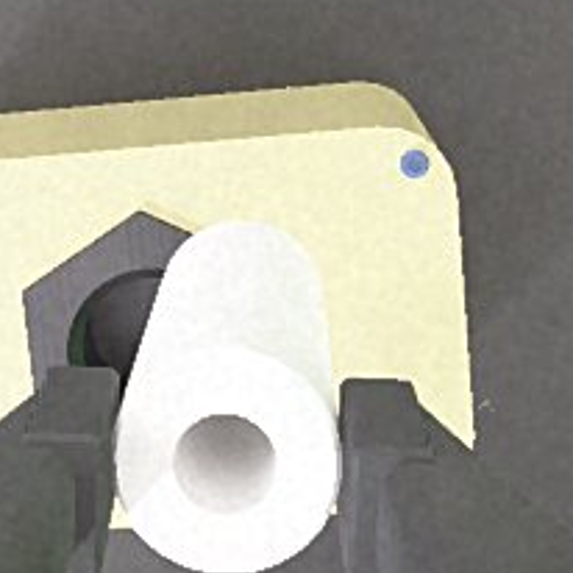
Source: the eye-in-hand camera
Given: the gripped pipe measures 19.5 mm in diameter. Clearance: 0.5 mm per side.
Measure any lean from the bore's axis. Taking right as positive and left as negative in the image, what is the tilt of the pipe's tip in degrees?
2°
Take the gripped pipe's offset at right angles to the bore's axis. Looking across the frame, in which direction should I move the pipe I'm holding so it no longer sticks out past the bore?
To the left.
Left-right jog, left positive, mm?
11 mm
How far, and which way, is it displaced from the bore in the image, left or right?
11 mm right
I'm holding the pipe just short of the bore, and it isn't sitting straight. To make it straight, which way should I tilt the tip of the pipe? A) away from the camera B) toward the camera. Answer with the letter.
B
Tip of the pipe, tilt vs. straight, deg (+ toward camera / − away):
-3°
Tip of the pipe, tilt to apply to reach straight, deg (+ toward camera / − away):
3°
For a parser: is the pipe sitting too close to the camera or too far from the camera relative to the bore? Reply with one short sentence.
It is too close to the camera.
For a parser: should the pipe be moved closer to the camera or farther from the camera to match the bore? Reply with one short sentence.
It should be moved farther from the camera.
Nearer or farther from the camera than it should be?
nearer
